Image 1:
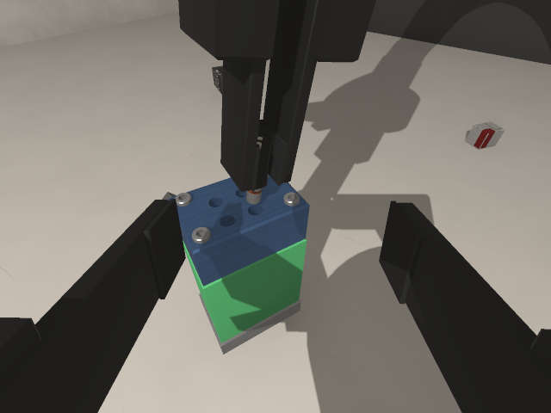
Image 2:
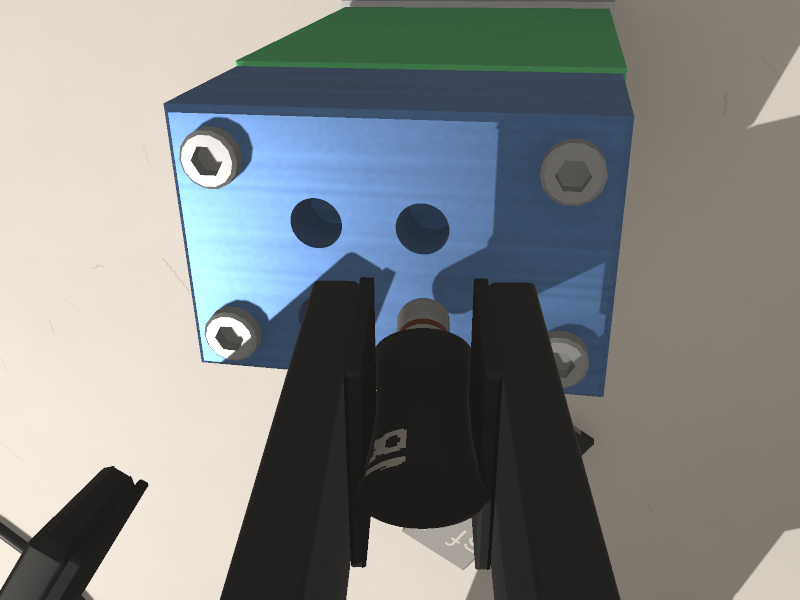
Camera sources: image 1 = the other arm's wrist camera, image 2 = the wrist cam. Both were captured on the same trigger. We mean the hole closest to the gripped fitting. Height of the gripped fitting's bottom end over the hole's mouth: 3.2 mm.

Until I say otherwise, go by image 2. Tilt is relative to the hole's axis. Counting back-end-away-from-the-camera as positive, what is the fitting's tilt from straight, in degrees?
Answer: -3 degrees

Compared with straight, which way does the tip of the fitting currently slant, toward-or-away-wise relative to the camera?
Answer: Away from the camera

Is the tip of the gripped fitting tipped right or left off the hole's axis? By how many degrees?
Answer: 9° left

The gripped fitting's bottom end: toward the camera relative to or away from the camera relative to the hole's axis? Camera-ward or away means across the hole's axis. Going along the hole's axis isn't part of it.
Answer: toward

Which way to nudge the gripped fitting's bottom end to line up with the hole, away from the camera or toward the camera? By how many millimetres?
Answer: 2.6 mm away
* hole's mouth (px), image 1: [255, 209]
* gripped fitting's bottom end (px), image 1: [253, 199]
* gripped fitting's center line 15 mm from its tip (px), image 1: [257, 168]
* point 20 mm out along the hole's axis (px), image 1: [252, 170]
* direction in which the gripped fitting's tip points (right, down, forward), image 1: [-0.15, 0.76, 0.64]
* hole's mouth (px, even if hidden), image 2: [423, 326]
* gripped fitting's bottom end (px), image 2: [423, 320]
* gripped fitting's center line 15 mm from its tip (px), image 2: [422, 394]
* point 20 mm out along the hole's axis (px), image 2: [388, 425]
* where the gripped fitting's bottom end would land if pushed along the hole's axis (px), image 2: [428, 306]
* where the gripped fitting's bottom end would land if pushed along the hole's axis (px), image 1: [253, 205]

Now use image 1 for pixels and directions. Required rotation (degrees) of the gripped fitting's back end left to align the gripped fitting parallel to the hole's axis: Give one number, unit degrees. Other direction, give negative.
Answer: 8

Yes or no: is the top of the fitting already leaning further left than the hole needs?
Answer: no
